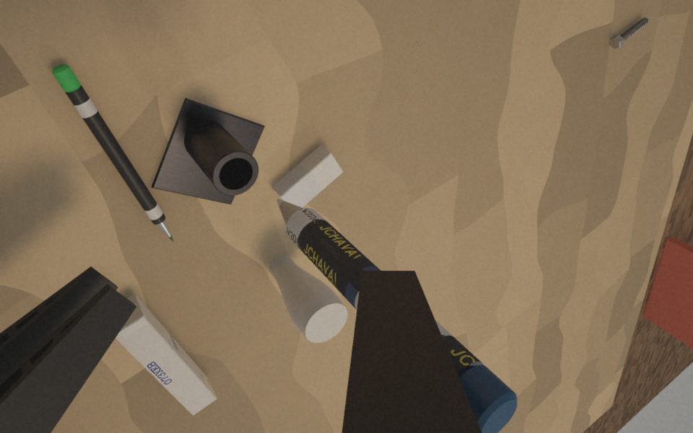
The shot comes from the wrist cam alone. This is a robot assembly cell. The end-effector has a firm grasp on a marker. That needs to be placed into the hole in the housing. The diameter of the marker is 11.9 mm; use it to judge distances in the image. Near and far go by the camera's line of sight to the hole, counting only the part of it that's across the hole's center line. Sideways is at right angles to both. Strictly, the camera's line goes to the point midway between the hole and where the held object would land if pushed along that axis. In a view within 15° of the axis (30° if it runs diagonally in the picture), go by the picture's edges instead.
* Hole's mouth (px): (236, 174)
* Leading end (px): (278, 200)
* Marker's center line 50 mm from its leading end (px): (360, 281)
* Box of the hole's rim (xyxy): [219, 157, 252, 189]
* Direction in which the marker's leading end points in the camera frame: [-0.54, -0.46, 0.71]
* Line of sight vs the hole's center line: 33°
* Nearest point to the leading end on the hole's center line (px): (293, 238)
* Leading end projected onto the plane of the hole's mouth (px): (220, 140)

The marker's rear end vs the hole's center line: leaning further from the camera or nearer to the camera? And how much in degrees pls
0°

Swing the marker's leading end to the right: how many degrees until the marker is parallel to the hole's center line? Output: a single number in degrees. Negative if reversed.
1

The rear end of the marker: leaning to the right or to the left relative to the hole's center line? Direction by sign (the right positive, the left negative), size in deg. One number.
1

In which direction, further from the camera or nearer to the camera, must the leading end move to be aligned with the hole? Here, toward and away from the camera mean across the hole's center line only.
Further
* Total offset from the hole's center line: 18 mm
